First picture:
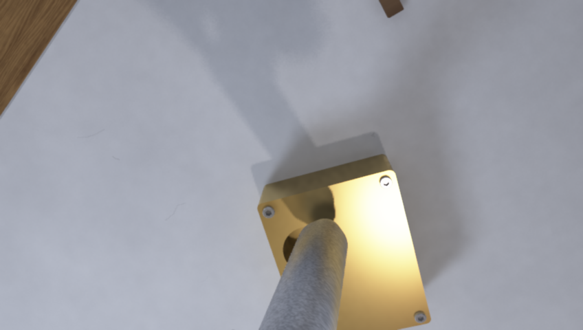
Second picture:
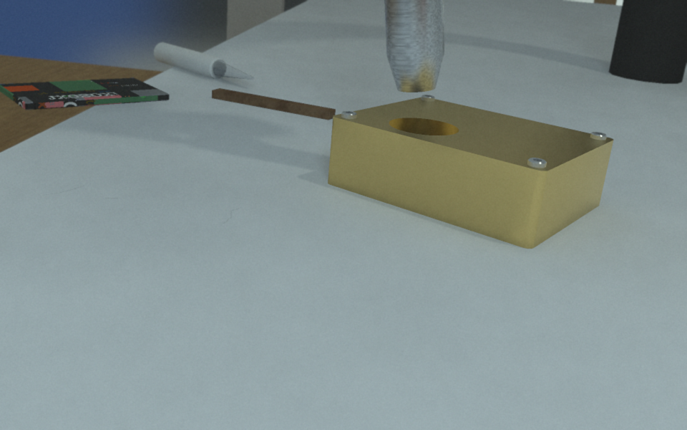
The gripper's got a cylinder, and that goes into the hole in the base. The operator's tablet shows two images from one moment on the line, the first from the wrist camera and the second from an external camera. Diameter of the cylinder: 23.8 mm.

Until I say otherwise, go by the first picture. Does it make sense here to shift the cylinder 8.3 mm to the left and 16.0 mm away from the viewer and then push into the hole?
Not yet. Swing the cylinder's back end 6.5 deg to the right and 5.4 deg away from the viewer, pivoting on its leading end. Then make that move, and slide it straight in.
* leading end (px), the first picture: (325, 233)
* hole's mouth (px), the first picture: (309, 250)
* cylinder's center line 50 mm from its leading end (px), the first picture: (312, 279)
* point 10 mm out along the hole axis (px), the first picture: (308, 260)
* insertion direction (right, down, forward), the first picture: [0.06, -0.30, 0.95]
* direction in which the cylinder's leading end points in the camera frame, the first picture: [0.18, -0.21, 0.96]
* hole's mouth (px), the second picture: (423, 126)
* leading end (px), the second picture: (416, 88)
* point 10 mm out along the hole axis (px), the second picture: (426, 101)
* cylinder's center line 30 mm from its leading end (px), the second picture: (414, 15)
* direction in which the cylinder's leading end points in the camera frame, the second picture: [0.06, 0.94, 0.34]
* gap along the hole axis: 11.7 mm
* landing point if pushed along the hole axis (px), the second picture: (413, 115)
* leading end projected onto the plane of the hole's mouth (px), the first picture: (325, 223)
